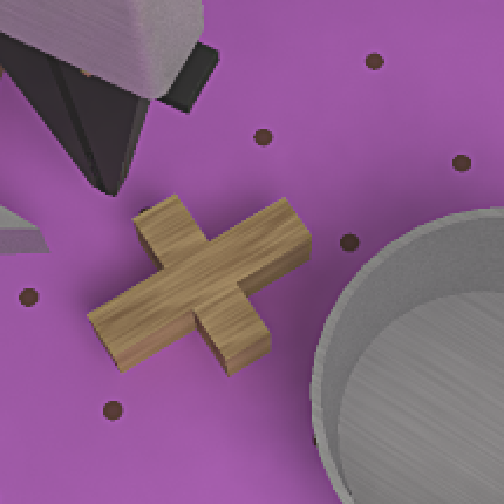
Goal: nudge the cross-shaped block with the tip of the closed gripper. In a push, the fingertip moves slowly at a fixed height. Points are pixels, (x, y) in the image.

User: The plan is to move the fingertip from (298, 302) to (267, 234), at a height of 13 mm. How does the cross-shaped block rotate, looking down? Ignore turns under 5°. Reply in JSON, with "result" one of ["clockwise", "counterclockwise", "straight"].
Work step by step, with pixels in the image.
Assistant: In the image, it goes mostly up.
The center of mass is at (202, 286).
The push's line passes right of the center of mass.
Pushing up, right of the center of mass, turns it counterclockwise.
Answer: {"result": "counterclockwise"}
